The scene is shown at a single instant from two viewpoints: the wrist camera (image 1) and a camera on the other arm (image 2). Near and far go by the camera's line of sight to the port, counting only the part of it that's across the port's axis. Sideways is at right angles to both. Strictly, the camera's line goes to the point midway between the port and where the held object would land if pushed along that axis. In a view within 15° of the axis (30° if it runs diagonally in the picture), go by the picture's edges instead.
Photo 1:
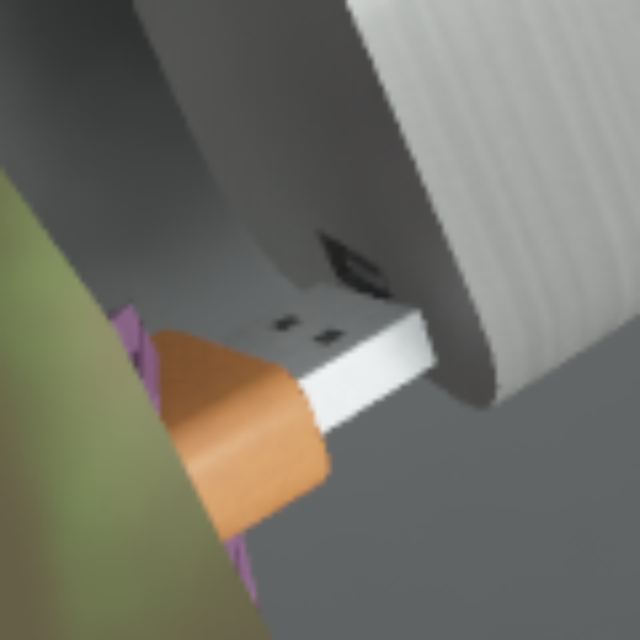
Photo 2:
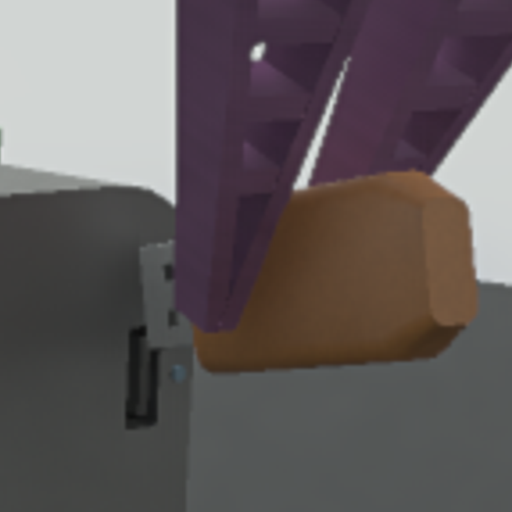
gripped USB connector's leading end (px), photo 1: (377, 321)
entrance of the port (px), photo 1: (357, 273)
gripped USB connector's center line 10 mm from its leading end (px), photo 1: (268, 386)
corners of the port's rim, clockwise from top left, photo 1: (314, 226), (379, 267), (403, 322), (337, 278)
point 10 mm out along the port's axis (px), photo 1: (245, 338)
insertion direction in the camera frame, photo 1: [0.86, -0.44, 0.28]
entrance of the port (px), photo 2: (143, 377)
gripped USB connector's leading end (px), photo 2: (158, 297)
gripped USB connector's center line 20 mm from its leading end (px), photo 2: (263, 284)
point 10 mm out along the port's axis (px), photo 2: (200, 392)
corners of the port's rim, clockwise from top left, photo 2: (129, 327), (161, 324), (156, 426), (124, 430)
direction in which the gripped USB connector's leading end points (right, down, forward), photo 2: [-0.39, 0.01, 0.92]
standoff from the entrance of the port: 3 mm
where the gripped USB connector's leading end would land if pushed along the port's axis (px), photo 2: (142, 293)
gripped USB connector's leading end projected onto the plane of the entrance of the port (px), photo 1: (411, 301)

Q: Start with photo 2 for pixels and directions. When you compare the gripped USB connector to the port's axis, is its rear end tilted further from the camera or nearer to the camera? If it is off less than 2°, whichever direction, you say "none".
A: nearer

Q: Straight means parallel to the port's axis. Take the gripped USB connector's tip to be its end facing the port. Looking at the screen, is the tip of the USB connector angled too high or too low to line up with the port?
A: Too low

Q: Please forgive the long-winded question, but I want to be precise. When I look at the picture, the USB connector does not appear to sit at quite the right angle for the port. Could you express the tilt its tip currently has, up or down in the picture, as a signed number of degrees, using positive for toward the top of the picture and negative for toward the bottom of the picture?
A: -11°

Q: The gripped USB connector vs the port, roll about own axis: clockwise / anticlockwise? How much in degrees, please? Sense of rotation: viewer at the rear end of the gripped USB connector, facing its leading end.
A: 0°

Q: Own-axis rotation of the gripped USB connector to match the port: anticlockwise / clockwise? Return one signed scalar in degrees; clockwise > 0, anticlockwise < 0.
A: 0

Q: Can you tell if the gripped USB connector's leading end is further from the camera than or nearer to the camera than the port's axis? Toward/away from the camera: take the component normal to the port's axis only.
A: nearer

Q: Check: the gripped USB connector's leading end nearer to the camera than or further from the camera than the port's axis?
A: nearer

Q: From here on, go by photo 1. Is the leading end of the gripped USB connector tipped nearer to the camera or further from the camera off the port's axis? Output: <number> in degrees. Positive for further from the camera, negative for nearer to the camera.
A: 15

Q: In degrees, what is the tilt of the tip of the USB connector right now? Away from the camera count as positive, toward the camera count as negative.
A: +15°
